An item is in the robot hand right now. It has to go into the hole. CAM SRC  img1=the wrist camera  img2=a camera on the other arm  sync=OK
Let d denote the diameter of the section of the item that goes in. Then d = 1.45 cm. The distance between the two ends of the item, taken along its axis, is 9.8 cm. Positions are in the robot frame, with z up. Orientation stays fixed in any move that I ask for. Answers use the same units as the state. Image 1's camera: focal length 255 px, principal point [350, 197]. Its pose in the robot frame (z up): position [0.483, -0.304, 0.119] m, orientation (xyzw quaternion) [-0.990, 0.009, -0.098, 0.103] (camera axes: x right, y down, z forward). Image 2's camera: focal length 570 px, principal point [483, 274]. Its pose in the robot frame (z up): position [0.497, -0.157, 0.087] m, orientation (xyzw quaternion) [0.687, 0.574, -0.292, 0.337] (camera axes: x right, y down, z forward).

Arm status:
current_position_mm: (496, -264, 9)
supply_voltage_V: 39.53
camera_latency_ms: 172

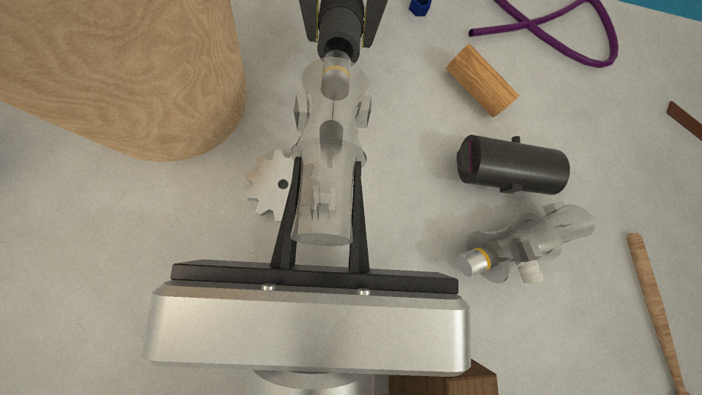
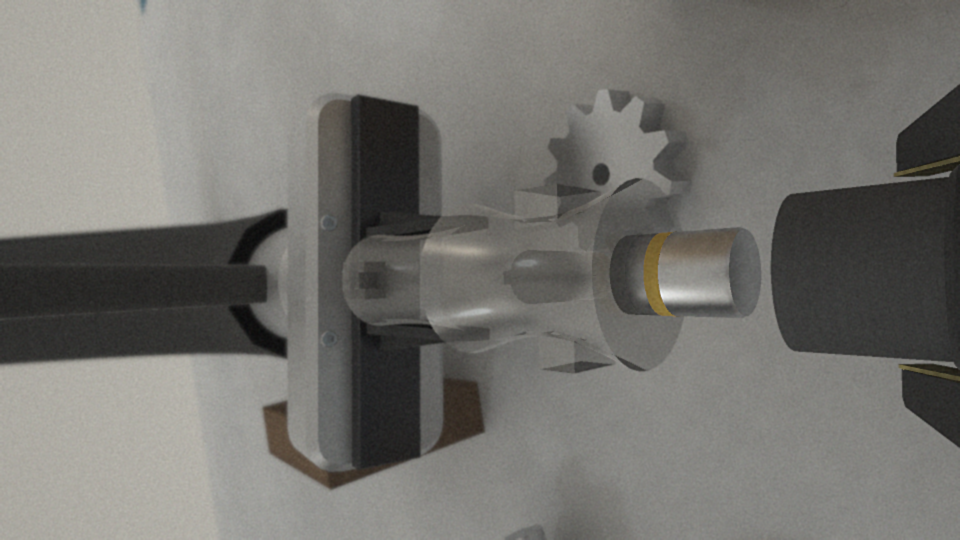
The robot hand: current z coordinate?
9 mm

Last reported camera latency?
172 ms

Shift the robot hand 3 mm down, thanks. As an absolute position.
(496, -264, 6)

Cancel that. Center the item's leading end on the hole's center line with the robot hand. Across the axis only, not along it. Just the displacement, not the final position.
(0, 0, 0)
